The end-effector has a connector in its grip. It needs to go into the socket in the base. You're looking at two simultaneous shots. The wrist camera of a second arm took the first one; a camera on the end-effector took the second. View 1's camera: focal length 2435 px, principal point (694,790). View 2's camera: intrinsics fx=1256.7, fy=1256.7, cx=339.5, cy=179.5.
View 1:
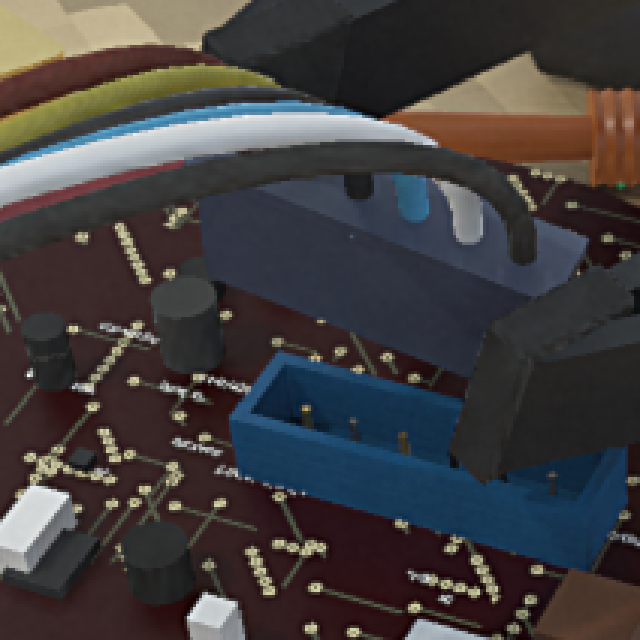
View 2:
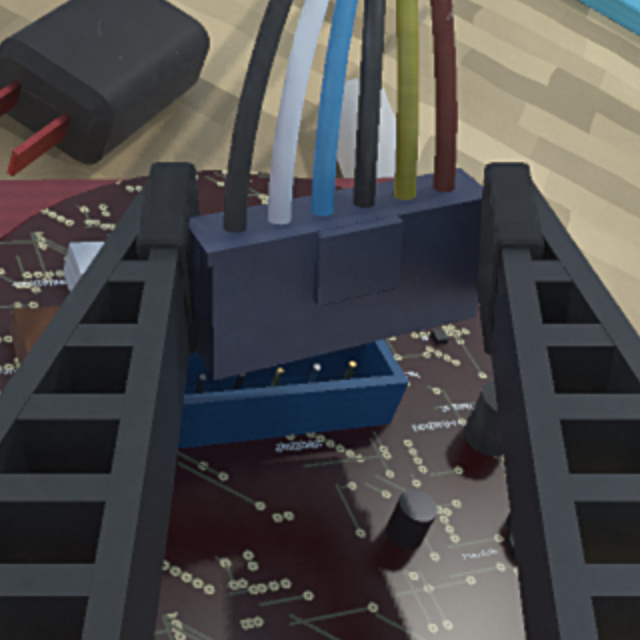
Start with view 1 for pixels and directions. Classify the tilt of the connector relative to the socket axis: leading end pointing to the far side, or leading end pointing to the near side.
Far side

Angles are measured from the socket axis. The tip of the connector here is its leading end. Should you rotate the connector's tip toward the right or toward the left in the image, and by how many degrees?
Toward the right, 3°

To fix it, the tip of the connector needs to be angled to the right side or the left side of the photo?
It needs to be angled to the right side.

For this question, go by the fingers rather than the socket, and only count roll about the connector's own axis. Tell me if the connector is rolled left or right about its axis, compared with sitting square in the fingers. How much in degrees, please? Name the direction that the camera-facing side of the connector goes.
25 degrees right

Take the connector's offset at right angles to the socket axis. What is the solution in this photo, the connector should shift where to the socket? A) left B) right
B

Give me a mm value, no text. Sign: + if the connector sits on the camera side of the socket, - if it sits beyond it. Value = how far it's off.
-7.5

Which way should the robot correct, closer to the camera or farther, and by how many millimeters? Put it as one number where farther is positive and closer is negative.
-7.5 mm

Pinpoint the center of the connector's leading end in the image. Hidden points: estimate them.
(388,312)

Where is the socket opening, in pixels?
(426,430)

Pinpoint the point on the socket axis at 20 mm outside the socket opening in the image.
(411,286)

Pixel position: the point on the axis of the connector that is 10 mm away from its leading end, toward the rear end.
(387,256)

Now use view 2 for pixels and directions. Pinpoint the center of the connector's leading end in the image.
(337,332)

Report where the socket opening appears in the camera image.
(264,364)

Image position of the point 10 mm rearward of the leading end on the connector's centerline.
(340,269)

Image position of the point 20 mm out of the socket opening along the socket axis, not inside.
(302,256)

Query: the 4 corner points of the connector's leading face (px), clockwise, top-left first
(191,346), (446,288), (476,318), (214,381)

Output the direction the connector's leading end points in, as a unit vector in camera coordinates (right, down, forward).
[-0.04, 0.89, 0.46]

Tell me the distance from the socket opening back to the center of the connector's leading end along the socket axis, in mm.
10.7

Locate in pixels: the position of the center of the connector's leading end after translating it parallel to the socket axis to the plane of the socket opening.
(315,387)

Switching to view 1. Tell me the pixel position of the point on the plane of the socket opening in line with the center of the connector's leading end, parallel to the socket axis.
(397,387)
